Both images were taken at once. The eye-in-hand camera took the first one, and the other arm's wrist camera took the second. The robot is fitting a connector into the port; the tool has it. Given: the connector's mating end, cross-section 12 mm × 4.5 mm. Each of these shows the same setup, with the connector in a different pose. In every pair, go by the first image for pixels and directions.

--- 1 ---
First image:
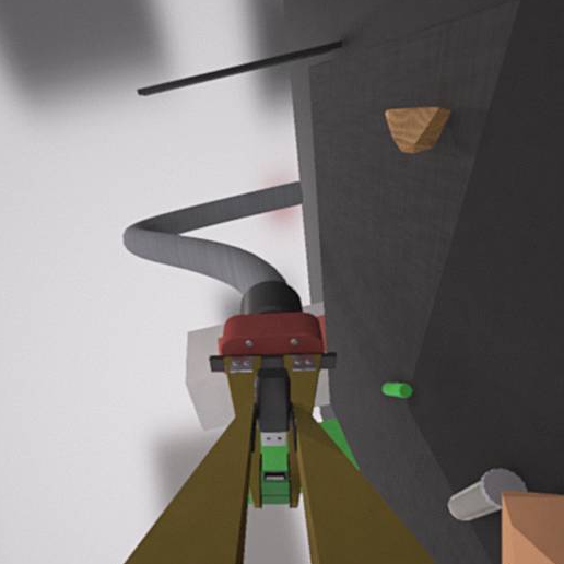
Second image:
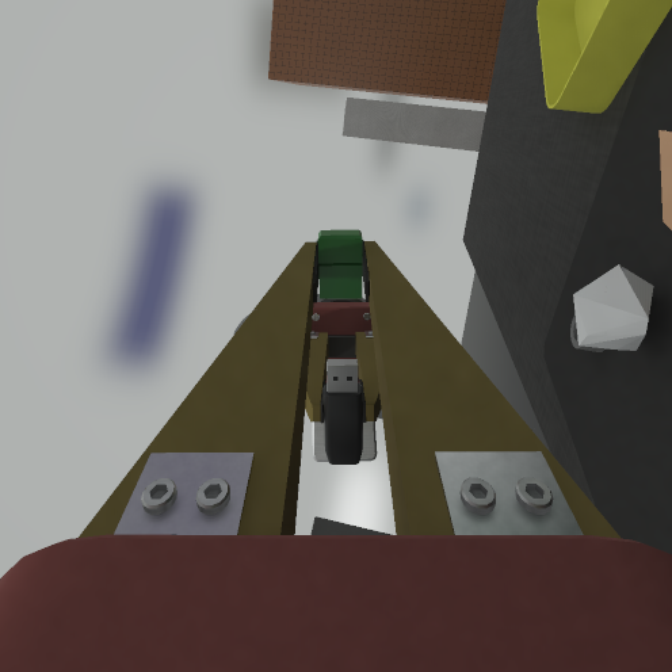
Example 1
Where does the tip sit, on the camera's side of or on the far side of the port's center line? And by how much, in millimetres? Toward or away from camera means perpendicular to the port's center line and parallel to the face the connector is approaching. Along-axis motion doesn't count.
0.0 mm
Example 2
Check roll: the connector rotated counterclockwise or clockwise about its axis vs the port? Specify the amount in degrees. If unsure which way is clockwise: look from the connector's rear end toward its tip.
0 deg
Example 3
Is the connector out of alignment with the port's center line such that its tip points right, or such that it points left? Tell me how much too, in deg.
0 deg
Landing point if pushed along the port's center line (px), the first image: [275, 475]

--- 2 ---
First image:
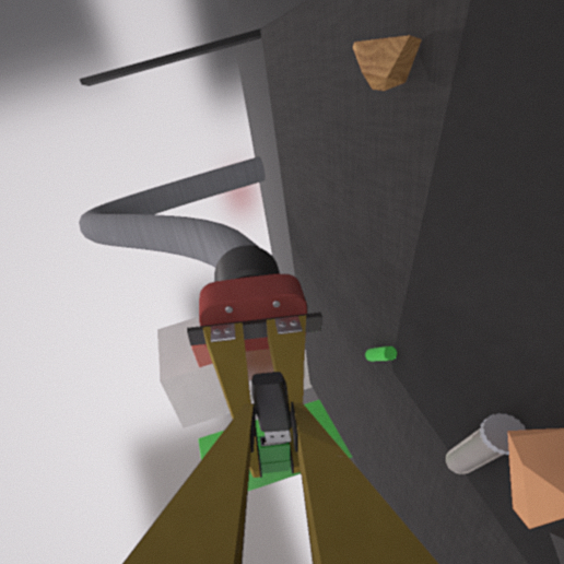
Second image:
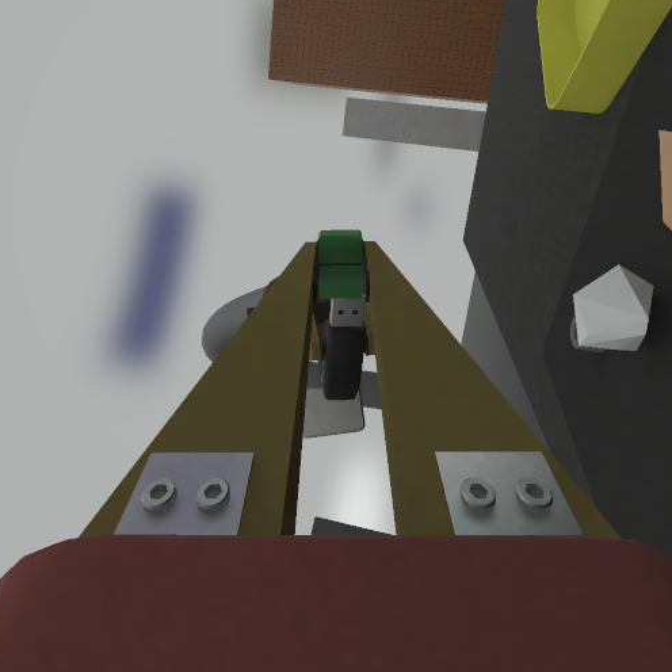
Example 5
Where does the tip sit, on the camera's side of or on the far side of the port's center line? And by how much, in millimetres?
0.1 mm to the far side
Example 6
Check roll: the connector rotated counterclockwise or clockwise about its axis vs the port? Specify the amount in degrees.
6 deg clockwise
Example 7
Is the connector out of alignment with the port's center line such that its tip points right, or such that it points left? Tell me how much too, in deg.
5 deg right
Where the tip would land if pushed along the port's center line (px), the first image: [278, 439]

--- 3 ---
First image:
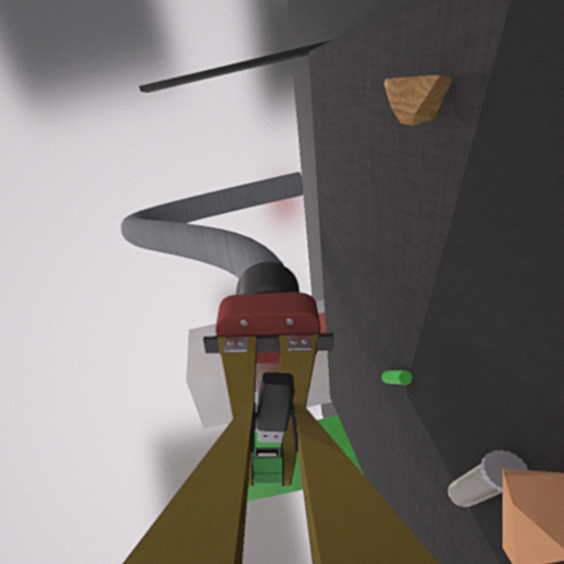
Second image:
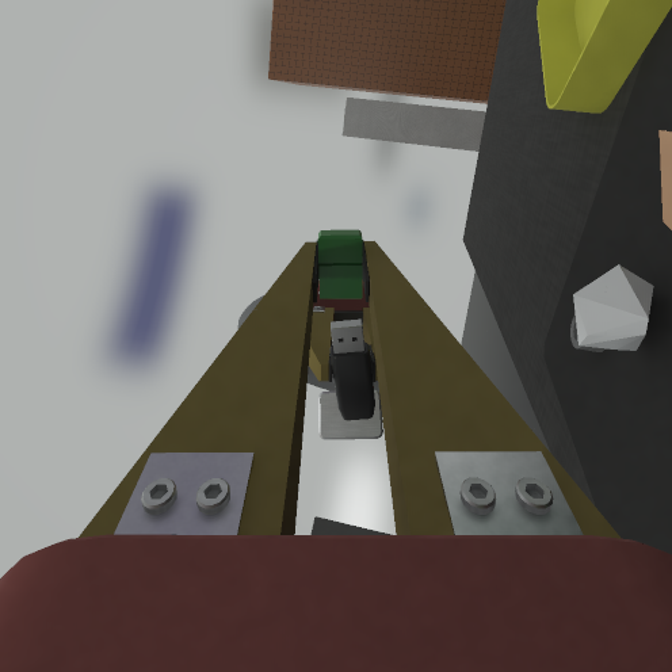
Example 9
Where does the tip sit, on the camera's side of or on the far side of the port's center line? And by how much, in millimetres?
1.8 mm to the camera's side
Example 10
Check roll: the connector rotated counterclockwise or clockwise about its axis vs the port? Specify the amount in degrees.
0 deg
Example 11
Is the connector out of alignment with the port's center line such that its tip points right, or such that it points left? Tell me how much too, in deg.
5 deg left
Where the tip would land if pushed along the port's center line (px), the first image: [270, 454]

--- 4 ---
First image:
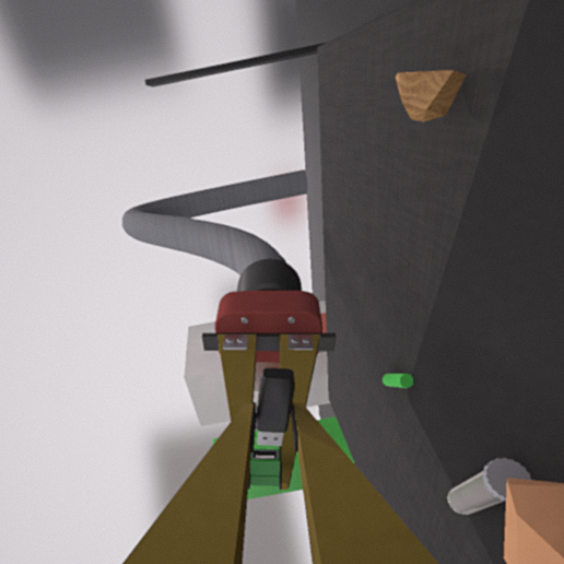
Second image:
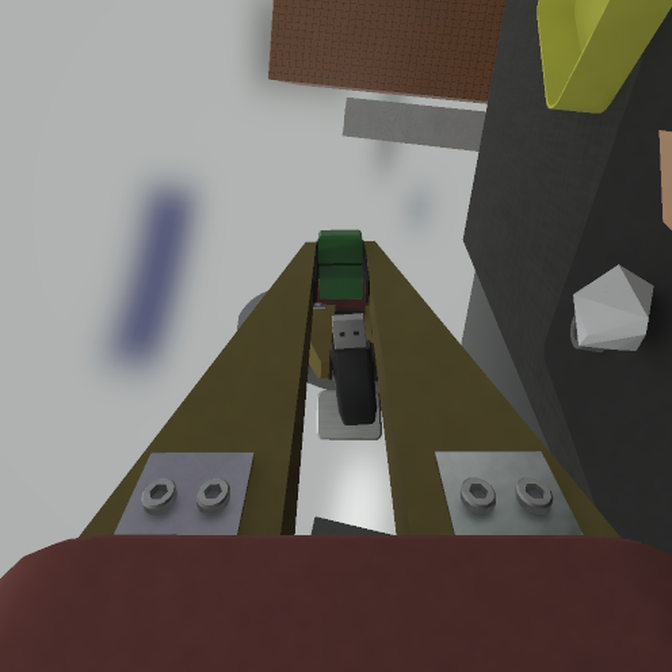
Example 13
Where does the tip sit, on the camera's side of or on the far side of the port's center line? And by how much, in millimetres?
0.7 mm to the far side
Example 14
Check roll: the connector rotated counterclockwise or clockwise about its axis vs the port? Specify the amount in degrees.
1 deg counterclockwise
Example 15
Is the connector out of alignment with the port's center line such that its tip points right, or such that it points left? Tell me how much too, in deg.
5 deg left
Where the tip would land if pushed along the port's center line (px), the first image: [269, 453]
